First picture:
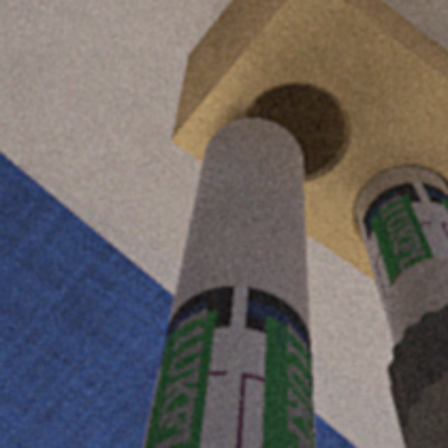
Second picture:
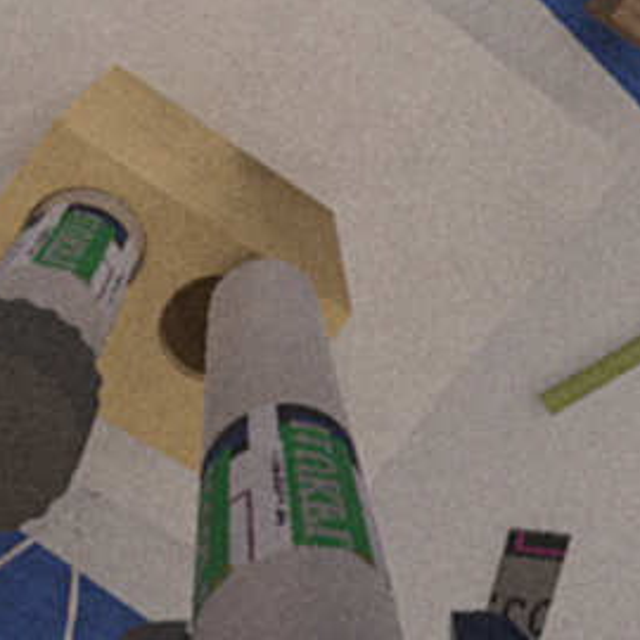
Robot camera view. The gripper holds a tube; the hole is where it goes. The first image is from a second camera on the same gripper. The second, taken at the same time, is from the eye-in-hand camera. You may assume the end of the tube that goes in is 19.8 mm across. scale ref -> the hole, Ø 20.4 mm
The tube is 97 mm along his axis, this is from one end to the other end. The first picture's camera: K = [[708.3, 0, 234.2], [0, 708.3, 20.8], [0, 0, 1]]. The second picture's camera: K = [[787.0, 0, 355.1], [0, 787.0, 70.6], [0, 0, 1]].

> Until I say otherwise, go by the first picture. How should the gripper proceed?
Swing the tube's tail end 4° right and 3° towards the camera, pivoting on its tip. Shift the tube 8.9 mm right and 3.9 mm towards the camera. Then guide it straight in.
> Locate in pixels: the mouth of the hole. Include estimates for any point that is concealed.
(295,133)
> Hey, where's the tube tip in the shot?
(253,160)
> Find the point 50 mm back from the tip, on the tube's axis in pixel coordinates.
(237,357)
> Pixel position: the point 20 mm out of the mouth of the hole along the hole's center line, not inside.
(304,185)
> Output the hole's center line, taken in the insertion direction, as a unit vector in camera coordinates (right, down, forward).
[0.01, -0.29, 0.96]
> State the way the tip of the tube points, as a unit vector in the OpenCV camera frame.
[0.07, -0.34, 0.94]
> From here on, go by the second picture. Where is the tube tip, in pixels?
(263,308)
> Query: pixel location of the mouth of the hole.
(219,330)
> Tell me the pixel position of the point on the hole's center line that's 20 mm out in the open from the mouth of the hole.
(210,394)
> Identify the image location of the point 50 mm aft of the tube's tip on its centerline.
(281,489)
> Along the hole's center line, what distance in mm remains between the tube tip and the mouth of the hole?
1.9 mm
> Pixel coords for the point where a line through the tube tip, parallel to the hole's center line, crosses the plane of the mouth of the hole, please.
(264,303)
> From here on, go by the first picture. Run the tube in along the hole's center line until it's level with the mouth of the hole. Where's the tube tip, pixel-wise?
(253,155)
